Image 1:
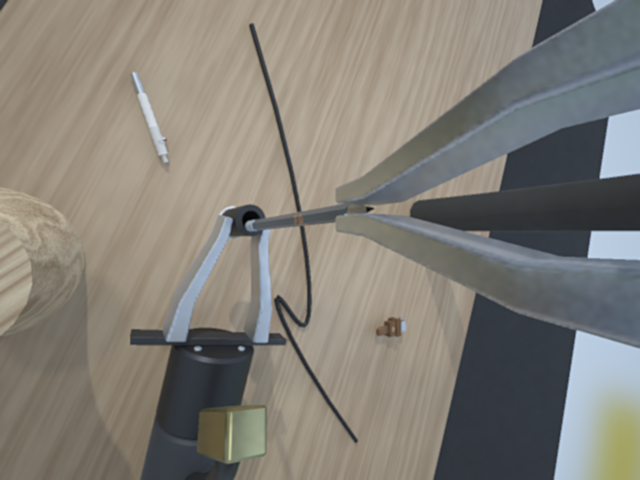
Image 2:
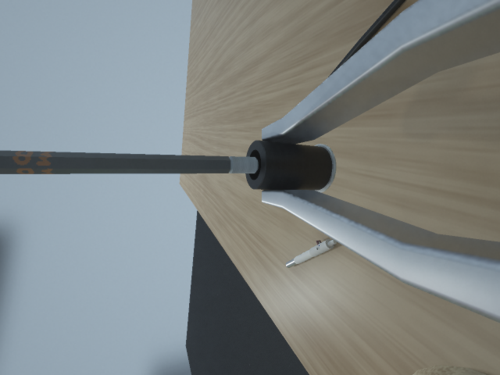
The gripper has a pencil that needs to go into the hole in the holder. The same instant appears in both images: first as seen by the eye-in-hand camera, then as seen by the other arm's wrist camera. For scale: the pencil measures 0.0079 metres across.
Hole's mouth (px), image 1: (251, 220)
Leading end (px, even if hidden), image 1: (250, 226)
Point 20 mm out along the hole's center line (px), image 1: (262, 218)
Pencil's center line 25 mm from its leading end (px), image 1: (262, 224)
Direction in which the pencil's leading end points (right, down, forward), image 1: [-0.53, 0.01, 0.85]
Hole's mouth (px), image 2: (254, 165)
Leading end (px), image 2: (255, 165)
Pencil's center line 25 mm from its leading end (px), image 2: (204, 164)
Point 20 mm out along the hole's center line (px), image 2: (215, 162)
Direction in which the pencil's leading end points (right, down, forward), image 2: [0.92, -0.03, 0.40]
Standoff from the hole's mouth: 1.4 mm
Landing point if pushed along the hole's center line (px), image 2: (258, 165)
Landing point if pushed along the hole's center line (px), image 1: (249, 226)
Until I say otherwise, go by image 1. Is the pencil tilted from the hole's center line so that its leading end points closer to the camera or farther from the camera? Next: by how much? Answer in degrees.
2.0 deg farther
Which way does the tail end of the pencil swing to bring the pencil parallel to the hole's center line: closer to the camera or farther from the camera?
Farther
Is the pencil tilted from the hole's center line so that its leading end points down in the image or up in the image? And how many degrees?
1.2 deg down
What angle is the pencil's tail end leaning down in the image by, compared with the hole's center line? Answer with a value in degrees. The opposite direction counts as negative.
-1.2
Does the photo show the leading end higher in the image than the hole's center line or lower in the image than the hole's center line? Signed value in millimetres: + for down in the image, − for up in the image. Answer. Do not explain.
4.4
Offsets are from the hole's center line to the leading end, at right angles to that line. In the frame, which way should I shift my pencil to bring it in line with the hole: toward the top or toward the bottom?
top
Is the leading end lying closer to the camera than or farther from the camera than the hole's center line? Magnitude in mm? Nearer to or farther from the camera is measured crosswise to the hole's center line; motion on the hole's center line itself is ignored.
2.1 mm closer
